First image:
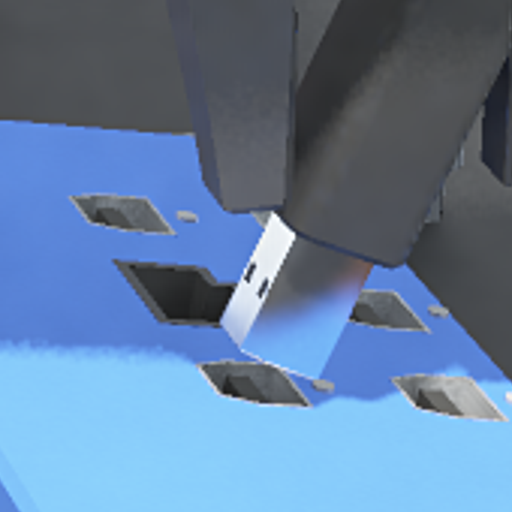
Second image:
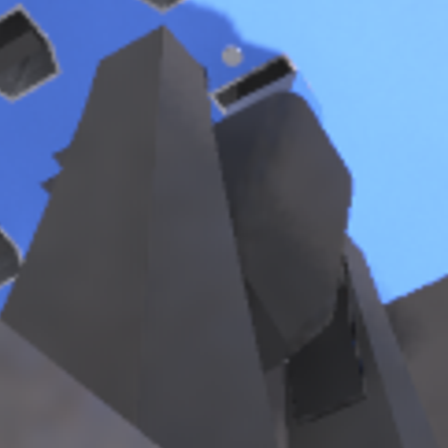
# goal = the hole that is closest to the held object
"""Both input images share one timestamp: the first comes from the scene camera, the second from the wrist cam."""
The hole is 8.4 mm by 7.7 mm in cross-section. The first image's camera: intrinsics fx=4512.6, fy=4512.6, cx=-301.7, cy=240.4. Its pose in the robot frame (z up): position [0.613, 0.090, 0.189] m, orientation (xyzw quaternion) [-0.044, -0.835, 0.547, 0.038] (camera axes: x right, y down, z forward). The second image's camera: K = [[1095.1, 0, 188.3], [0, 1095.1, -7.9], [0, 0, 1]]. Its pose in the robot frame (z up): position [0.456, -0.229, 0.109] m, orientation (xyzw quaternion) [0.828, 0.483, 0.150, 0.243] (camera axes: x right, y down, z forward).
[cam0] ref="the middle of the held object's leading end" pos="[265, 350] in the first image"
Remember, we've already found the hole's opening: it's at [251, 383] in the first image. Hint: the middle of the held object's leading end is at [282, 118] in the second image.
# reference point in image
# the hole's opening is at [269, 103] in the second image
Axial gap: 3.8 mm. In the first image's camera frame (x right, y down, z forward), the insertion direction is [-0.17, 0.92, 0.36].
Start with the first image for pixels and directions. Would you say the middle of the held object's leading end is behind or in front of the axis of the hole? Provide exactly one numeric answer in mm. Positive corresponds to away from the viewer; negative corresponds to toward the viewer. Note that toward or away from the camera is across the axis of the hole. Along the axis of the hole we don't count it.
-1.4

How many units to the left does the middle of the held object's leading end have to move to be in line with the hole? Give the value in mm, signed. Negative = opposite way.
0.5

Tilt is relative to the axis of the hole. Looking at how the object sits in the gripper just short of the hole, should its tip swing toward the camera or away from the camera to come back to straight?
Its tip should swing 6° away from the camera.

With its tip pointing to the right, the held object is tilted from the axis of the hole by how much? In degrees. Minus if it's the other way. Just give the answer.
-12

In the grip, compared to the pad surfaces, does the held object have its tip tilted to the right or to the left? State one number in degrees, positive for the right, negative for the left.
-25

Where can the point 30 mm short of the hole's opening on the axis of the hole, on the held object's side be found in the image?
[327, 60]

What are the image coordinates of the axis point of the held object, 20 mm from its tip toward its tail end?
[365, 144]

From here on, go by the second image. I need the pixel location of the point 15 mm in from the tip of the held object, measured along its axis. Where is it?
[260, 181]

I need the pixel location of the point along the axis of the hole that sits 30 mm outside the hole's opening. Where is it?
[264, 310]

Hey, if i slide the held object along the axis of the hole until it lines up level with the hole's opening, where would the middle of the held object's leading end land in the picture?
[282, 97]

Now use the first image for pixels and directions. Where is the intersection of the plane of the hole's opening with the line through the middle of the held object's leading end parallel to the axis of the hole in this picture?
[255, 390]
